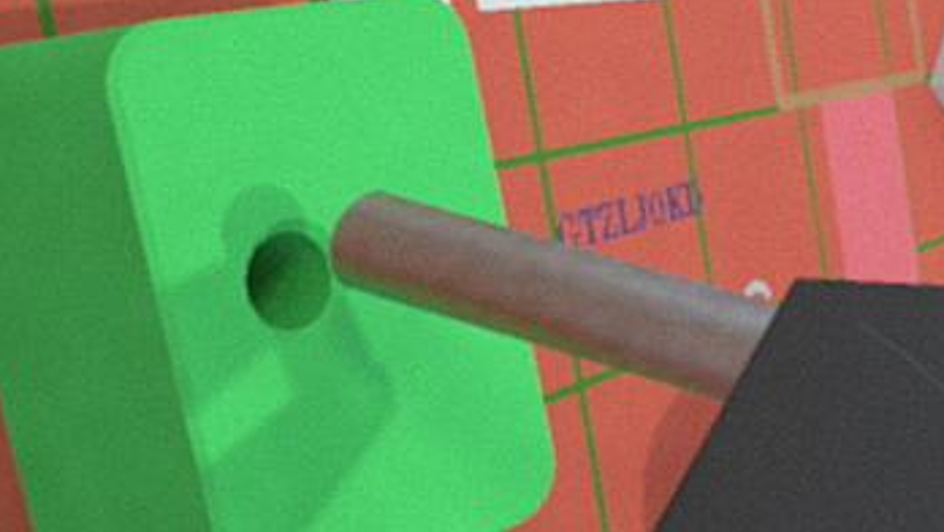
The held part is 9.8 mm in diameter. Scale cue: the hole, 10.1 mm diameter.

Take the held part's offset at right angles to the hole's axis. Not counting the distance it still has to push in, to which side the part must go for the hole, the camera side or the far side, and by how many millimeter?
To the far side, 3 mm.
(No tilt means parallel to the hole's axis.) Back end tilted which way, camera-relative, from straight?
Away from the camera.
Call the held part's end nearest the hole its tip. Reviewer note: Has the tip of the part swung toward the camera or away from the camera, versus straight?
The tip has swung 9.5° toward the camera.
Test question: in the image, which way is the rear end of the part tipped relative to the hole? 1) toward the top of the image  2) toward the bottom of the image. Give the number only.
2
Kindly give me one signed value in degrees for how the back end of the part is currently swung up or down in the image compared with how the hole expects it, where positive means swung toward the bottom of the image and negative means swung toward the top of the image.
+18.6°
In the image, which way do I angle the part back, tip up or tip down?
Tip down
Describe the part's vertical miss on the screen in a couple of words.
Too far up
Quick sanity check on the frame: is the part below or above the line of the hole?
Above
